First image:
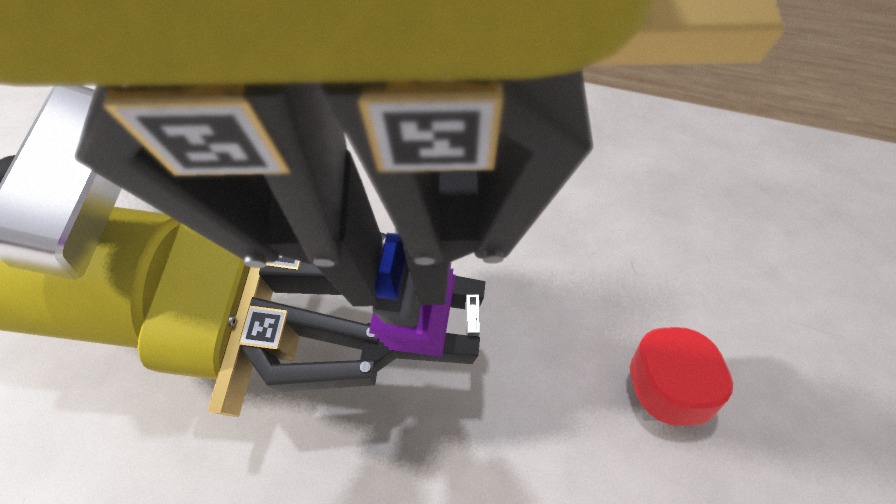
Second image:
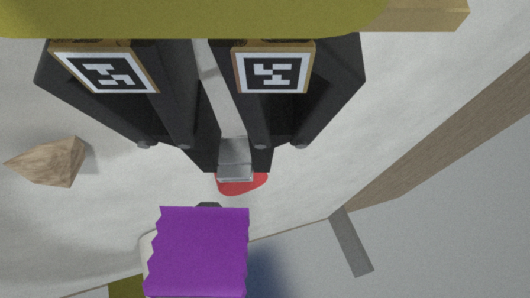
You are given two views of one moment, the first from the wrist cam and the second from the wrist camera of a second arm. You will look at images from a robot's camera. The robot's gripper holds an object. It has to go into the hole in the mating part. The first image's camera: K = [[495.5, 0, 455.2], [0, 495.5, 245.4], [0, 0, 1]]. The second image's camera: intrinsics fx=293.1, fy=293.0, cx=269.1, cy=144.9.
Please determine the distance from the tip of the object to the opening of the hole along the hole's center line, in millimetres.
16.7
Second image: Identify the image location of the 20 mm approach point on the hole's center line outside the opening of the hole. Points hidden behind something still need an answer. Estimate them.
(232, 220)
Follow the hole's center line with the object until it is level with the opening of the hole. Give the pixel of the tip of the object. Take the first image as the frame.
(427, 324)
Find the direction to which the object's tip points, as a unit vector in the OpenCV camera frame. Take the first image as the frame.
[0.12, 0.40, 0.91]
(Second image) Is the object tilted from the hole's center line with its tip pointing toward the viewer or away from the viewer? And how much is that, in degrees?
6.8 deg away
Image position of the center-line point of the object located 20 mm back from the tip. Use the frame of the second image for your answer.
(203, 251)
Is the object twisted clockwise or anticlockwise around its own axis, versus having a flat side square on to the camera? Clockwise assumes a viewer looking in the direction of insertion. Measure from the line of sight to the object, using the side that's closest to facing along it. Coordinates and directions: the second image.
anticlockwise
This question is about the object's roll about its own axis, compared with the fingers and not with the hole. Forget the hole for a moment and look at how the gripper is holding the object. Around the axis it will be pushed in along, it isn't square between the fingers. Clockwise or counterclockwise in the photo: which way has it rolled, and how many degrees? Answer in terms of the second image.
clockwise, 10.1 degrees
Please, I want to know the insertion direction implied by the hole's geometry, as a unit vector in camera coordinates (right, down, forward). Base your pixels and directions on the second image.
[0.01, -0.90, 0.44]
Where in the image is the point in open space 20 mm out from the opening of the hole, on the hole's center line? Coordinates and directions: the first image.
(474, 300)
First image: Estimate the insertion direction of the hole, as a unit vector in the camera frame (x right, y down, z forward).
[0.00, 0.38, 0.92]
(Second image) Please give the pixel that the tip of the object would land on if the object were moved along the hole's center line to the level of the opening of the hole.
(213, 165)
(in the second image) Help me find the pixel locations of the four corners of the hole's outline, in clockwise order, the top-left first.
(219, 179), (248, 178), (249, 180), (221, 181)
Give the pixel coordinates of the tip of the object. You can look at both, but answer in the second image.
(209, 202)
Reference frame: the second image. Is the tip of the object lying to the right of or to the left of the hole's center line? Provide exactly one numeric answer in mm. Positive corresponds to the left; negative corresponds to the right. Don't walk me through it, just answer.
+10.5
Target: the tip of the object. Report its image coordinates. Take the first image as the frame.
(425, 315)
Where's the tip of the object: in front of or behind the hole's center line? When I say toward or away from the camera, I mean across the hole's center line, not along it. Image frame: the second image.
in front
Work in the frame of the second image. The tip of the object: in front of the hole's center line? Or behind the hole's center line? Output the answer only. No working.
in front
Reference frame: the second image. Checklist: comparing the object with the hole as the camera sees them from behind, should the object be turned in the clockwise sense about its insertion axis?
No
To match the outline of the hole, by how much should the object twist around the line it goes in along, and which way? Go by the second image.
Anticlockwise, 10.1°.
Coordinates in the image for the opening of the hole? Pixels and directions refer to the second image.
(234, 180)
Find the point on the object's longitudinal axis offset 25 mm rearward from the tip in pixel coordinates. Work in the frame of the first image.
(413, 296)
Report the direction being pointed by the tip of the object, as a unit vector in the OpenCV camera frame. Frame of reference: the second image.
[0.01, -0.84, 0.54]
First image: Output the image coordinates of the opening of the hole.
(473, 313)
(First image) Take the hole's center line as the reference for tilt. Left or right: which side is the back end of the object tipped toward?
Left
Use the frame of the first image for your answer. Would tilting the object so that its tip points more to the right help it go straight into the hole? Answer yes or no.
no
